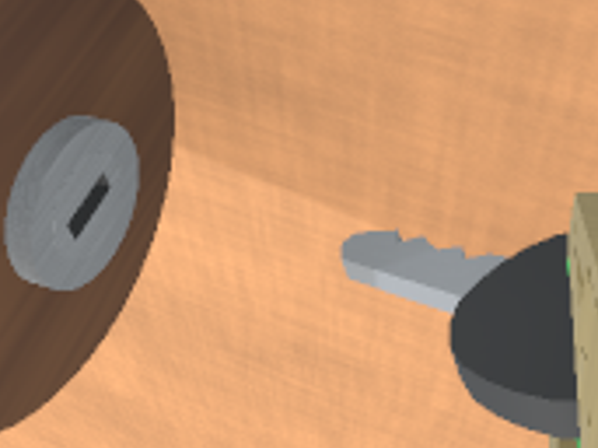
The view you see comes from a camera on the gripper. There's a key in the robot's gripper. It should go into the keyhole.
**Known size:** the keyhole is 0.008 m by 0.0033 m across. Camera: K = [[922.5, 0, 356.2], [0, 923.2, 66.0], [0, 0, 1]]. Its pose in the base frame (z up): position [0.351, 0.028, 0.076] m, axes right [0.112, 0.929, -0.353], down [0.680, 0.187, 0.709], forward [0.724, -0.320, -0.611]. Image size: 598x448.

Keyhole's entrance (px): [89, 205]
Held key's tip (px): [352, 247]
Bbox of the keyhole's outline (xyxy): [66, 171, 111, 240]
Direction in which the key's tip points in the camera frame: [-0.60, -0.02, 0.80]
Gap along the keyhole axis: 31.3 mm
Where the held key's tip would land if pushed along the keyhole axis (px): [119, 184]
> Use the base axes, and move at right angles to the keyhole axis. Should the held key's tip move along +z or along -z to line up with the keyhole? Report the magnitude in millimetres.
5.3 mm +z
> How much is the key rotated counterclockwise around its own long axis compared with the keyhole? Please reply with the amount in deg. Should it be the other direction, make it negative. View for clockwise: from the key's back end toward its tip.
-19
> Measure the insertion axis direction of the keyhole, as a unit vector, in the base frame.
[0.00, -1.00, 0.00]
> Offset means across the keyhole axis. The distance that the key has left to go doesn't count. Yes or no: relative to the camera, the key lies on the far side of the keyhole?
Yes
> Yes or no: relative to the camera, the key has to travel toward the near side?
Yes
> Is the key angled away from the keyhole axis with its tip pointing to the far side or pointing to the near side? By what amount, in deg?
35° to the far side
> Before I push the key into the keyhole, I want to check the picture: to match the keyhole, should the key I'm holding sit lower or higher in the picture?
lower
